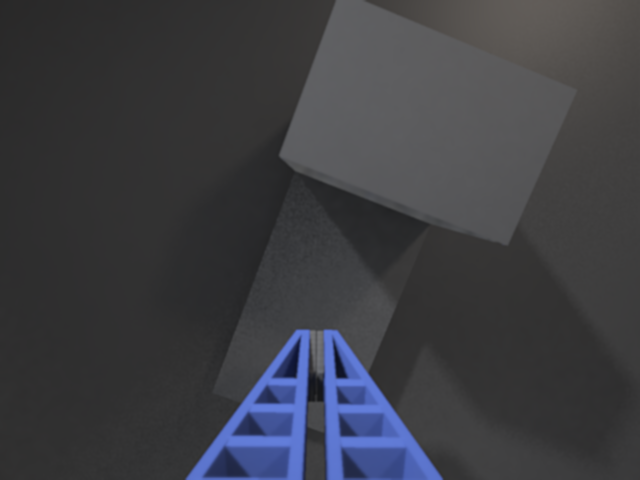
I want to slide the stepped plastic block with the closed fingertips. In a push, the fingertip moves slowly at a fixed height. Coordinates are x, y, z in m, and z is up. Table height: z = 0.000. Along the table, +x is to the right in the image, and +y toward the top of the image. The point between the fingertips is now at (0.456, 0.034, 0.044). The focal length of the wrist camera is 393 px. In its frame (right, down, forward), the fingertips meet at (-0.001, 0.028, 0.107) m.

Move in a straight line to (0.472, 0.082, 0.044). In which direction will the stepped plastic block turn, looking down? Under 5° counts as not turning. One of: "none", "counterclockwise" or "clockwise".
none

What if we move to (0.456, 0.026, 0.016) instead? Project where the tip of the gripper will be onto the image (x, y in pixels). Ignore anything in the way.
(317, 335)

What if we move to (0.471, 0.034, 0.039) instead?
(368, 336)

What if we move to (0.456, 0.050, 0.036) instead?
(316, 280)

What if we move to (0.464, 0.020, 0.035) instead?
(344, 376)

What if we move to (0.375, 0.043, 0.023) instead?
(64, 292)

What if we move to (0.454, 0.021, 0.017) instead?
(311, 349)

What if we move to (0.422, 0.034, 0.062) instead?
(166, 373)
